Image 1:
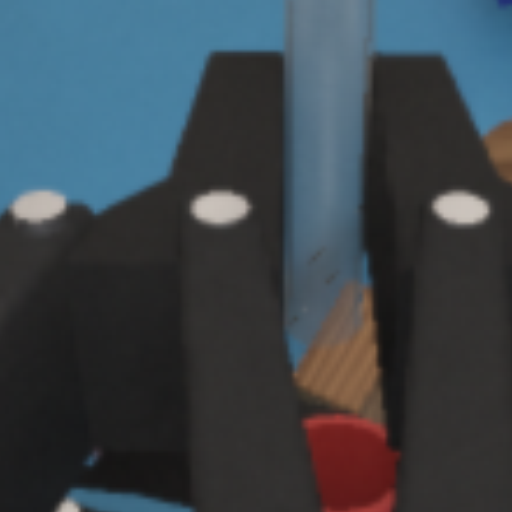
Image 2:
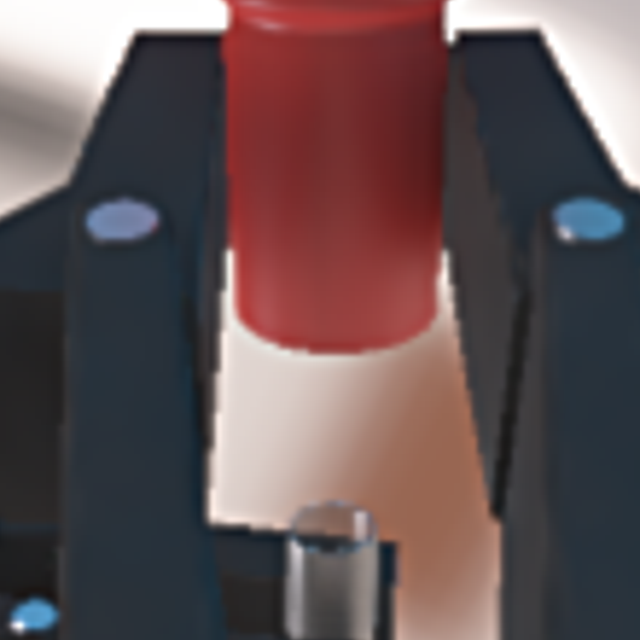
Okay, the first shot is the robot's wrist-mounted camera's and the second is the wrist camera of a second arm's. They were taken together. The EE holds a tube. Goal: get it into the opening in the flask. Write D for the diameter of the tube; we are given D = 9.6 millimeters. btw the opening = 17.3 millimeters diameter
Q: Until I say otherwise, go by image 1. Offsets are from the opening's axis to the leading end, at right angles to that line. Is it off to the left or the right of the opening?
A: left

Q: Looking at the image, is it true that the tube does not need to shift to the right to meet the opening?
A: No
